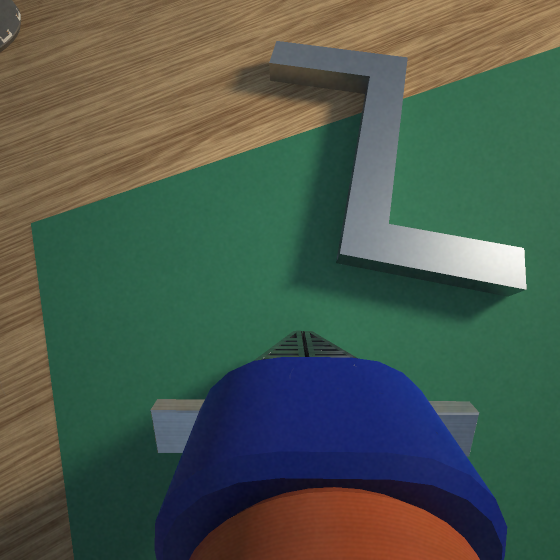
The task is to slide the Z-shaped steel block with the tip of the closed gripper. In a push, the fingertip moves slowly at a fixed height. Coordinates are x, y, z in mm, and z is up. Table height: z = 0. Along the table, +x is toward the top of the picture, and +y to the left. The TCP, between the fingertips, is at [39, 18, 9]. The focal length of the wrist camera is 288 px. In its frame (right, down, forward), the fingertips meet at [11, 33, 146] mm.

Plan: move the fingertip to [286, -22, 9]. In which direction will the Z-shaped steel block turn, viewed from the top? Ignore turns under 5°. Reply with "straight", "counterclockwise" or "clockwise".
clockwise

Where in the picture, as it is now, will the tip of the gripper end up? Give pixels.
[345, 24]

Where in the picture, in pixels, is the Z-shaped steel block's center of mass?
[375, 150]

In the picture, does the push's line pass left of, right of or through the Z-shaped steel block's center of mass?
Left of it
